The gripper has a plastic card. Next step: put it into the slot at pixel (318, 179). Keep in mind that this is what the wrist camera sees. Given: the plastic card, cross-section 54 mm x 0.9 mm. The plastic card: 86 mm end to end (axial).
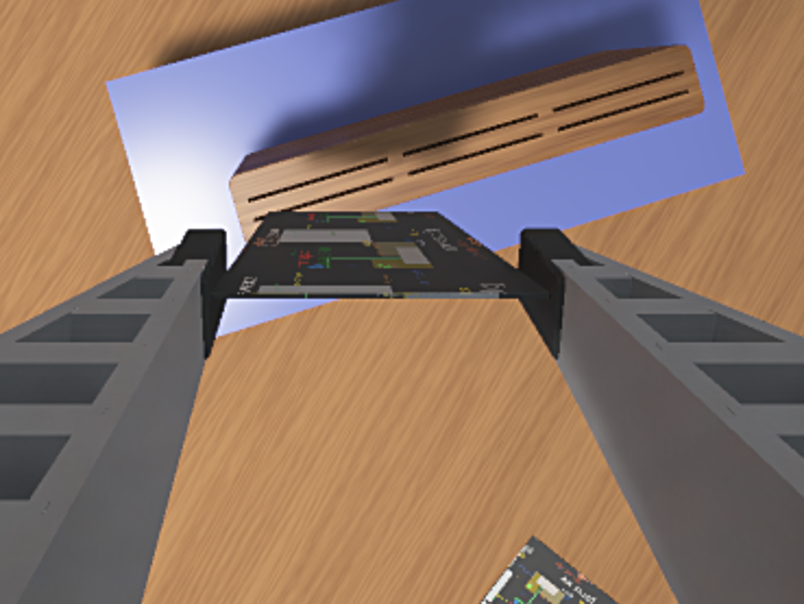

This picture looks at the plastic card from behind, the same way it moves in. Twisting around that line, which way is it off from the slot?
Clockwise.
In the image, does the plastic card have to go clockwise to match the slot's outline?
No.
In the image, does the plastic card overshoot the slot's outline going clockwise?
Yes.
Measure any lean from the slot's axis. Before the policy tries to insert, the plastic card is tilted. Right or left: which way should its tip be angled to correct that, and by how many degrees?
Left, 3 degrees
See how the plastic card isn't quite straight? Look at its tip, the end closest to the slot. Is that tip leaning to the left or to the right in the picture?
Right
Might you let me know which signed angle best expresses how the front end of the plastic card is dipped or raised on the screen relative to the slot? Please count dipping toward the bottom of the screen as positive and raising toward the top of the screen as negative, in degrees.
+6°
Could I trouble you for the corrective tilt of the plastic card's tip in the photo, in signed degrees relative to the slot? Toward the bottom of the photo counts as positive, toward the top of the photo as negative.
-6°
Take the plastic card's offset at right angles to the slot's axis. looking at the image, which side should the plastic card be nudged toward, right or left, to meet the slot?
left
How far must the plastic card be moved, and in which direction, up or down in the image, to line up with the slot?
4.6 mm up
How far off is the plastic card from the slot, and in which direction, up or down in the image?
4.6 mm down
